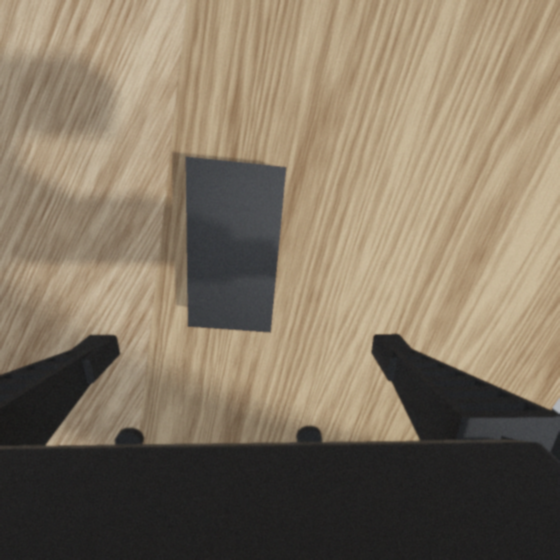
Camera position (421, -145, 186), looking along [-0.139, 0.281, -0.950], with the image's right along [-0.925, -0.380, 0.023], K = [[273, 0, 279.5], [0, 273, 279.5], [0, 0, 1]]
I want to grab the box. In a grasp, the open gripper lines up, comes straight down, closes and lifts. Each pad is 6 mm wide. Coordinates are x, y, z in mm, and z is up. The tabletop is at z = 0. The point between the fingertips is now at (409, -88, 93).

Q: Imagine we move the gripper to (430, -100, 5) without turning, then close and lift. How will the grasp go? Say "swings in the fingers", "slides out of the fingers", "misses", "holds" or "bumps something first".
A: holds
